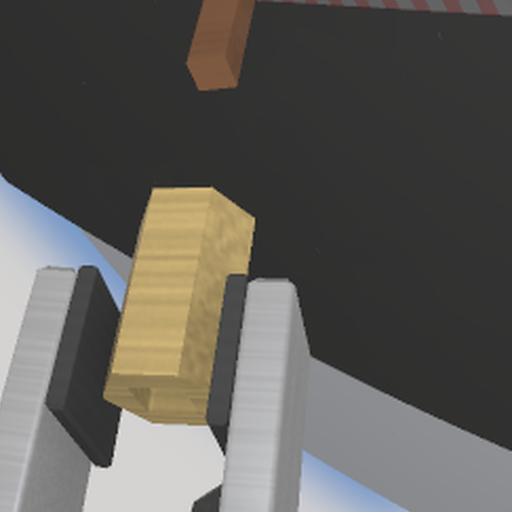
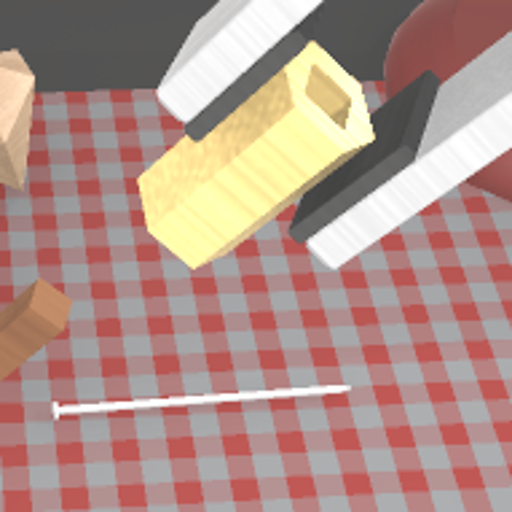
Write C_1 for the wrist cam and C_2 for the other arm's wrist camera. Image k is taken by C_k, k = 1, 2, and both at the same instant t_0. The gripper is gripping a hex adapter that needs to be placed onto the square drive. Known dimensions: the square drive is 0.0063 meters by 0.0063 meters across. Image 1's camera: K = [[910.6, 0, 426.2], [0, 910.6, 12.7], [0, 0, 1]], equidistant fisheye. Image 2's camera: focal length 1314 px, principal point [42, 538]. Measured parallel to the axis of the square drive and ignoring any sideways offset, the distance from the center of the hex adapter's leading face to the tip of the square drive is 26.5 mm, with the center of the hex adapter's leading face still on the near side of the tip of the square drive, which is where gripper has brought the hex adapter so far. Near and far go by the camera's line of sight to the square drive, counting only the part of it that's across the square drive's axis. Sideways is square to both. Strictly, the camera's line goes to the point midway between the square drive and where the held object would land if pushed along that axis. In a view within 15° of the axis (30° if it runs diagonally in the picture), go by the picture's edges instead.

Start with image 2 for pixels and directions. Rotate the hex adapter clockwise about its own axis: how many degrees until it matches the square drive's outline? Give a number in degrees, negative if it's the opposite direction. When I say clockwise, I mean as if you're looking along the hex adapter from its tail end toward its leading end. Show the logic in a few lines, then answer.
Across its leading end, its midline runs from [138, 182] to [221, 253]
Matched to the square drive, that would run from [138, 185] to [222, 250]
So it's rolled about 4° clockwise
Answer: -4
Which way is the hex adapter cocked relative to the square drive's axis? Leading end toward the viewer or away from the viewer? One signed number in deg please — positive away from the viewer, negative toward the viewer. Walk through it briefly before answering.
If it were straight, the hex adapter would be seen about 55° from end-on
It's seen about 55° from end-on
Its tail end leans 55 - 55 = 0°
Answer: 0
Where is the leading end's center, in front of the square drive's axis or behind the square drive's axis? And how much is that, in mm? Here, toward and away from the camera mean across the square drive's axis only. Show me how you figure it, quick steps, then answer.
Image 2: leading end at [181, 218], square drive at [51, 304]
Image 1: leading end at [197, 218], square drive at [211, 74]
Let g be the gap along the axis, d the offset away from image 2's camera, and s the offset downward in image 2
s ≈ 2.4 mm
In image 2 it looks 20.2 mm out along the axis: 0.75 g + 0.66 d - 0.01 s = 20.2
In image 1 it looks 18.9 mm out along the axis: 0.73 g - 0.69 d - 0.06 s = 18.9
Solving: g = 26.5 mm, d = 0.5 mm
Answer: behind, 0.5 mm
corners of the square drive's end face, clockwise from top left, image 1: [185, 61], [224, 56], [237, 86], [199, 91]
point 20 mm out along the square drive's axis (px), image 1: [188, 178]
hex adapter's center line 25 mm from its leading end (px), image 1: [166, 390]
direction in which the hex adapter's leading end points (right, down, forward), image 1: [0.00, -0.66, 0.75]
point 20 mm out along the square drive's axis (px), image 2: [137, 231]
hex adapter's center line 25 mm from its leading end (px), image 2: [319, 103]
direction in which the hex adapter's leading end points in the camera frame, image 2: [-0.57, 0.36, 0.74]
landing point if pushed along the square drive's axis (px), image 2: [62, 316]
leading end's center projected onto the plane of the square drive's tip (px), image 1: [227, 75]
